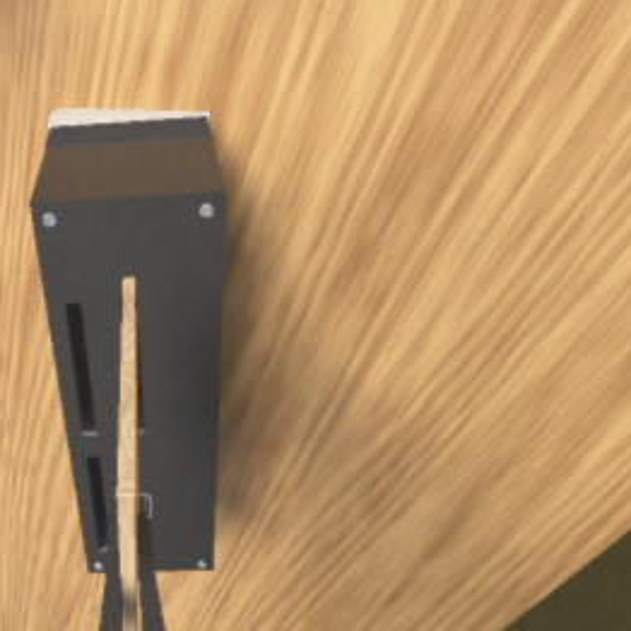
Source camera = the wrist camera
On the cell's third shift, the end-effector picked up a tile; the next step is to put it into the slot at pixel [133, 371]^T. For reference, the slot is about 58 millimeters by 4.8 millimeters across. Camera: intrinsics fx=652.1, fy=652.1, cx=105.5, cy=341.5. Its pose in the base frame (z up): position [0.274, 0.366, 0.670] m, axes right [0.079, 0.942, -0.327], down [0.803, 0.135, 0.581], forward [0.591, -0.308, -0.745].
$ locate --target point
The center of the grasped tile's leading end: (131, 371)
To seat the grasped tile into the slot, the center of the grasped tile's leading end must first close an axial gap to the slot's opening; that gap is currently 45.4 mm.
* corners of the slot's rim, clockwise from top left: (121, 302), (136, 301), (144, 431), (131, 431)
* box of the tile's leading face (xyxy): [123, 277, 137, 447]
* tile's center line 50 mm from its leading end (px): (130, 530)
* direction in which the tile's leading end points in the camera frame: [0.04, -0.59, 0.81]
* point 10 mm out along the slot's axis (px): (133, 390)
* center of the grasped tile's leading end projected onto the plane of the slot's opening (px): (131, 279)
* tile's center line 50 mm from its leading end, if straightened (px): (130, 531)
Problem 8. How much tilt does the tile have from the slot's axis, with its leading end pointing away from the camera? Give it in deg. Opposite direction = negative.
0
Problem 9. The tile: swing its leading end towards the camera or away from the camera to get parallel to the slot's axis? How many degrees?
0°
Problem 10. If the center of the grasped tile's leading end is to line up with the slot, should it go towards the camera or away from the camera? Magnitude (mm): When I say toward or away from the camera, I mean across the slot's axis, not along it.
away, 37.1 mm
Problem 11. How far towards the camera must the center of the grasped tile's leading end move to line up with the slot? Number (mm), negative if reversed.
-37.1
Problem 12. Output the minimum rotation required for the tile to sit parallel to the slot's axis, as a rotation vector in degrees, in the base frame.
[0, 0, 0]
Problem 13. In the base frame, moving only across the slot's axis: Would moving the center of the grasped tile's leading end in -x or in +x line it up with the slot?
+x
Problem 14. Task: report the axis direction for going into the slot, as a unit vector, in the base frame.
[0.00, -0.30, -0.96]
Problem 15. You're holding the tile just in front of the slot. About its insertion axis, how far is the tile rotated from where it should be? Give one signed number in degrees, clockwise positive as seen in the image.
+2°
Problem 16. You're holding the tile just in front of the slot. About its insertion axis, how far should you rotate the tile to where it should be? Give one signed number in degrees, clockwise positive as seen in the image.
-2°
